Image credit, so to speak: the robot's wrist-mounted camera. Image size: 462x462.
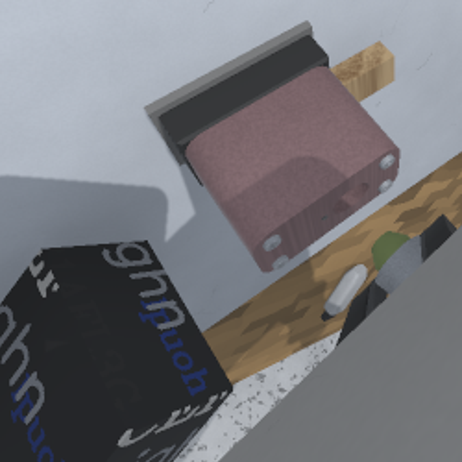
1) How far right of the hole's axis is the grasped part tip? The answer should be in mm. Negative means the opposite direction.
-0.8
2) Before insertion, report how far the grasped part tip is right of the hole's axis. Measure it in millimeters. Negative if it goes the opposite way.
-0.8
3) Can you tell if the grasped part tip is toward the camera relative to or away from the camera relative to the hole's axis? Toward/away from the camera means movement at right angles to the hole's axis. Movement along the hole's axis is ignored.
Toward
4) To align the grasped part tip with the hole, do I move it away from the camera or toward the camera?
Away
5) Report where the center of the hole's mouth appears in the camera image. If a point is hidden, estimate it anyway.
(350, 198)
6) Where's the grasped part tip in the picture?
(381, 240)
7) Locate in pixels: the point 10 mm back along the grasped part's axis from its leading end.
(405, 266)
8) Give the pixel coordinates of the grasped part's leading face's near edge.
(378, 238)
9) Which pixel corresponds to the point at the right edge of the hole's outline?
(368, 184)
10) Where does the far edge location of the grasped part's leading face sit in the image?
(383, 243)
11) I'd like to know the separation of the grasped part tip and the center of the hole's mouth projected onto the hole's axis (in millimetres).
17.0 mm
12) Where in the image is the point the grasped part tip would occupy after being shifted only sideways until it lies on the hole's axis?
(386, 242)
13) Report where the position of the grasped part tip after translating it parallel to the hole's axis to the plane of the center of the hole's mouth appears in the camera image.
(345, 195)
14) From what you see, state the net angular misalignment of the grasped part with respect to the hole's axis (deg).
6°
